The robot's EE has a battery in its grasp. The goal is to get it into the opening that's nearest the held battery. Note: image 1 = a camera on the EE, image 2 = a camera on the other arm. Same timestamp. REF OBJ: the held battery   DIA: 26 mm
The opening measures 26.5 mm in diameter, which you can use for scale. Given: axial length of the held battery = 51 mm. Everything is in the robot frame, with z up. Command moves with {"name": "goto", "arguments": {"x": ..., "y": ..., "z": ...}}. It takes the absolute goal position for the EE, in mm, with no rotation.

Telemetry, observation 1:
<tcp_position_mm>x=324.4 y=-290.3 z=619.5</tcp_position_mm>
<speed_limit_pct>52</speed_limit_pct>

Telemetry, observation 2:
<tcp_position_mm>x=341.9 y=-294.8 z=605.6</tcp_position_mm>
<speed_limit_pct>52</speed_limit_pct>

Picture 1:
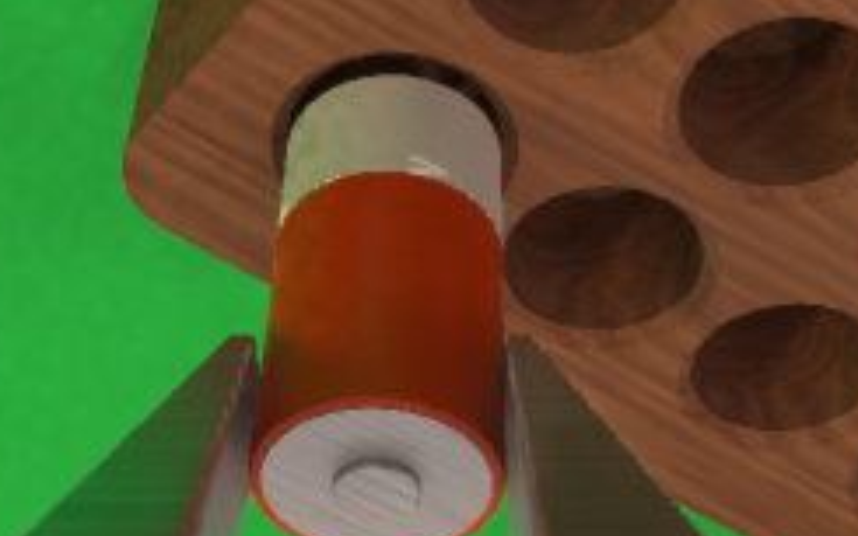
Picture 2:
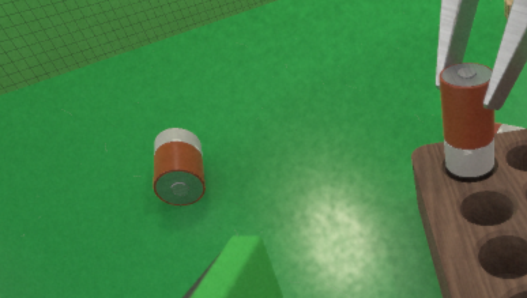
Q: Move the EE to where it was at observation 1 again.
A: {"name": "goto", "arguments": {"x": 324.4, "y": -290.3, "z": 619.5}}
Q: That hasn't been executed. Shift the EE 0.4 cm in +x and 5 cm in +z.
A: {"name": "goto", "arguments": {"x": 345.9, "y": -294.8, "z": 655.6}}
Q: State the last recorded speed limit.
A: 52%
